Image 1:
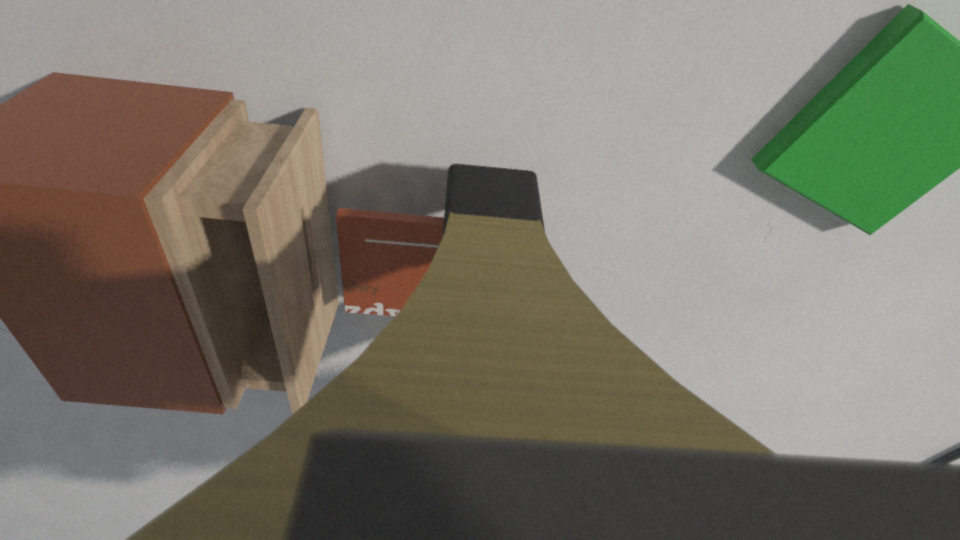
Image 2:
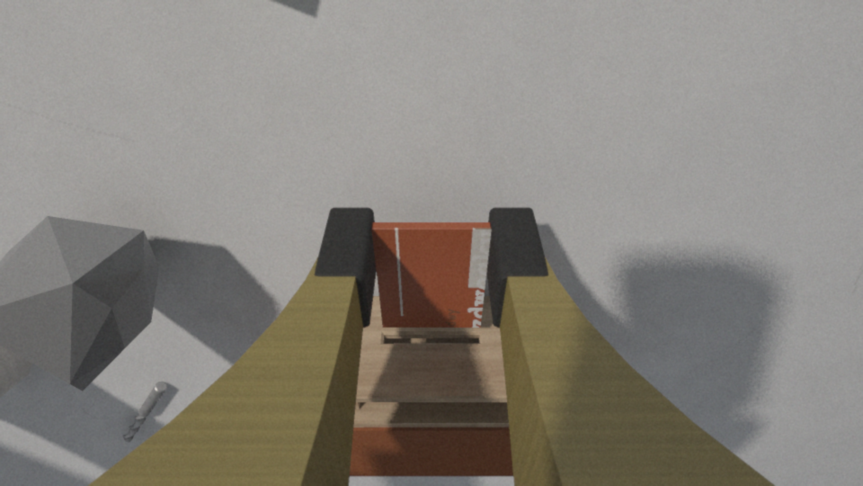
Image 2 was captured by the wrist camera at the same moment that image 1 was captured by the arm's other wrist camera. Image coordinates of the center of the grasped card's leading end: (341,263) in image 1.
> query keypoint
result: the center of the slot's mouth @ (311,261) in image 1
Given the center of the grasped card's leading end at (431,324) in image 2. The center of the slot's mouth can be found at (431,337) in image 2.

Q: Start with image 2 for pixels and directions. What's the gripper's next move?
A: It's lined up and straight, so guide it straight in.
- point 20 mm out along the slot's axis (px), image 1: (419,271)
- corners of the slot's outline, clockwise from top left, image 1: (306,202), (320,302), (316,311), (301,211)
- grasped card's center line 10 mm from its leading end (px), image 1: (395,268)
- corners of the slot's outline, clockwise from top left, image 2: (383,333), (479,333), (480,341), (383,342)
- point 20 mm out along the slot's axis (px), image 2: (431,285)
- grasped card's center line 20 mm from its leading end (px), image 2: (431,267)
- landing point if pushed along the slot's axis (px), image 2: (431,337)
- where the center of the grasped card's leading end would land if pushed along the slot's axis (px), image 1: (312,261)
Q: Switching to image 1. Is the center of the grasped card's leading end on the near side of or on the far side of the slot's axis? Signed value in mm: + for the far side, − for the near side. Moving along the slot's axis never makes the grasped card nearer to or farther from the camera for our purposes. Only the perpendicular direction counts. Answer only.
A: 0.0
